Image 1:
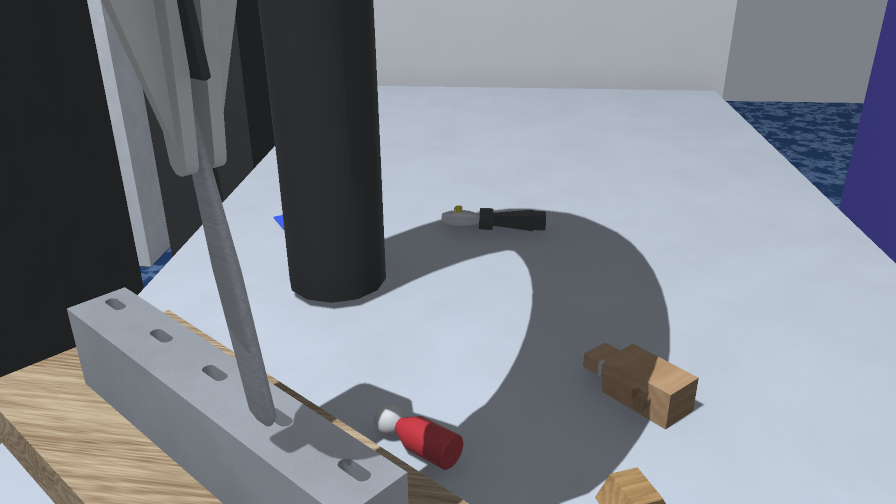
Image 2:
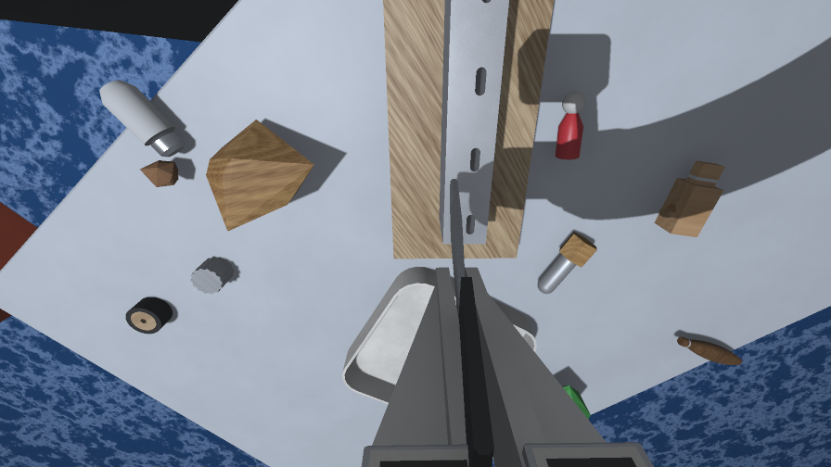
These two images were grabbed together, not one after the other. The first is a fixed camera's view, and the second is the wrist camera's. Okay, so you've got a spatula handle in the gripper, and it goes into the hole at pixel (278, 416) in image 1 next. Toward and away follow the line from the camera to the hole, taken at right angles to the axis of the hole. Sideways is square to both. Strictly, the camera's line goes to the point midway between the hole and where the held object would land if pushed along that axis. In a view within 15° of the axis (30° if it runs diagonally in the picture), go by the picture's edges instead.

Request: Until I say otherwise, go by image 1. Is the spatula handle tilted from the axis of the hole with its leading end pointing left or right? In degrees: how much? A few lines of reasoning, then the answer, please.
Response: Leading end at (264, 421)
50 mm back along its center line: (233, 296)
If it were straight, that would be at (248, 293)
The difference has a component of 14.9 px left
At about 3.29 px/mm, that's 14.9 / 3.29 = 4.5 mm
Its back end leans asin(4.5 / 50) = 5° that way, so its leading end points right
=> right, 5°
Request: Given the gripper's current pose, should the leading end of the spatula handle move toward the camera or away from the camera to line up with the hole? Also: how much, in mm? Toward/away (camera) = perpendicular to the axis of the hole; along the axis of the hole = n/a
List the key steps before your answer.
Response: Image 1: leading end at (264, 421), hole at (278, 416)
Image 2: leading end at (453, 187), hole at (475, 159)
Let g be the gap along the axis, d the offset away from image 1's camera, and s the offset to the right in image 1
s ≈ -4.7 mm
In image 1 it looks -0.7 mm out along the axis: 0.8 g + 0.6 d + 0.01 s = -0.7
In image 2 it looks -18.6 mm across the axis (right is positive): 0.92 d + 0.4 s = -18.6
Solving: g = 12.8 mm, d = -18.2 mm
=> away, 18.2 mm
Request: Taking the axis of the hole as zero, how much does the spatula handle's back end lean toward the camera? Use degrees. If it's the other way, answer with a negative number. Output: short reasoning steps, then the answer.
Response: Leading end at (264, 421)
50 mm back along its center line: (233, 296)
If it were straight, that would be at (248, 293)
The difference has a component of 0.6 px toward the camera
At about 1.46 px/mm, that's 0.6 / 1.46 = 0.4 mm
Its back end leans asin(0.4 / 50) = 0° that way
=> 0
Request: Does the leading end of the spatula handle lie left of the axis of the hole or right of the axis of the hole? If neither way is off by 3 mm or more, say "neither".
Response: left
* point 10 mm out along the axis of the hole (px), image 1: (275, 394)
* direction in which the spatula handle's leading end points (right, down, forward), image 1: [0.09, 0.89, 0.46]
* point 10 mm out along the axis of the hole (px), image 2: (477, 164)
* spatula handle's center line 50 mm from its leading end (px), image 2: (455, 220)
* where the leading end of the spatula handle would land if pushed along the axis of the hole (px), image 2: (451, 180)
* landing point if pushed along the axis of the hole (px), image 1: (268, 450)
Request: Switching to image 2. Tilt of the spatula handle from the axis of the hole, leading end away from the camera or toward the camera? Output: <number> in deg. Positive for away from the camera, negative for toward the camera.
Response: 4
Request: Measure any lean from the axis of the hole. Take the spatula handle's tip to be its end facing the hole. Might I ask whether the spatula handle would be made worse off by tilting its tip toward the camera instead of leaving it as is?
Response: No
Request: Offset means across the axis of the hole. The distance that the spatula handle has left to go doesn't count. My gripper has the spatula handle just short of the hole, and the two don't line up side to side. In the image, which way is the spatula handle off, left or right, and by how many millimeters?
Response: Left, 18.0 mm
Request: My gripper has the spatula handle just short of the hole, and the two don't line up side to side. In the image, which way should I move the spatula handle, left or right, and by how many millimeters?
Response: Right, 18.0 mm
